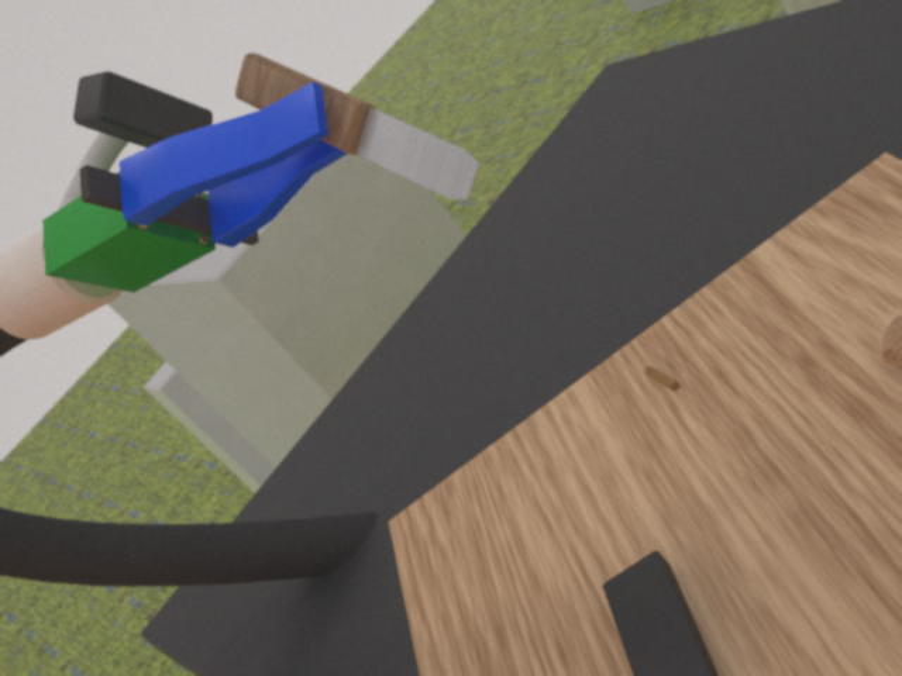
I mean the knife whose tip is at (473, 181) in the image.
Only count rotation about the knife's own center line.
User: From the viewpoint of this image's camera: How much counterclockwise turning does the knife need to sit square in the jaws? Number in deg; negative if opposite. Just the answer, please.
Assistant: -9
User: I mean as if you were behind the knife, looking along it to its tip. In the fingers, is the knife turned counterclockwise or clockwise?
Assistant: clockwise
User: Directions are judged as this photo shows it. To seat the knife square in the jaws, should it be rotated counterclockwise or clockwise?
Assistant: clockwise
